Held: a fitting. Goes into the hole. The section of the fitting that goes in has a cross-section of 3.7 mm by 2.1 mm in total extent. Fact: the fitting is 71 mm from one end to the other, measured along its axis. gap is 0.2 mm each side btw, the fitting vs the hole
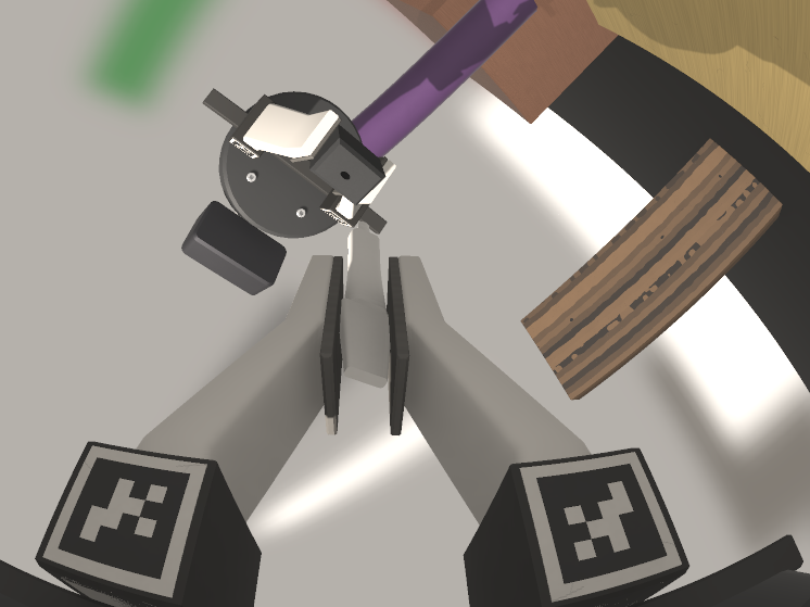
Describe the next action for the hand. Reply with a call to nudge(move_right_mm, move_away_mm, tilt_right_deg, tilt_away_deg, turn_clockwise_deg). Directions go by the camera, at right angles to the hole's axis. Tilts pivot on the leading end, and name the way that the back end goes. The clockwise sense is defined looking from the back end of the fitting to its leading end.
nudge(-3.4, -6.2, 4, 10, 18)

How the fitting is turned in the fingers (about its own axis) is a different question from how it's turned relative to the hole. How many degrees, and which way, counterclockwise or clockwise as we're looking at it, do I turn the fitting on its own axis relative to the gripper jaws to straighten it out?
24 degrees counterclockwise

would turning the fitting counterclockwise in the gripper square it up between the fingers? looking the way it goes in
yes

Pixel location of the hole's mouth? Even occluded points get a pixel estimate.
[345, 175]

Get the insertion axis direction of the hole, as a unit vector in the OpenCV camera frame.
[-0.09, -0.61, 0.78]

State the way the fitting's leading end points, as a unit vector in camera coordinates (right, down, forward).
[-0.01, -0.48, 0.88]

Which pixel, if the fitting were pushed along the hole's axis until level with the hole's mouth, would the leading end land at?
[357, 189]

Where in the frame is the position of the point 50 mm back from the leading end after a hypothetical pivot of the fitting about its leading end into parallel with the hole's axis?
[384, 340]
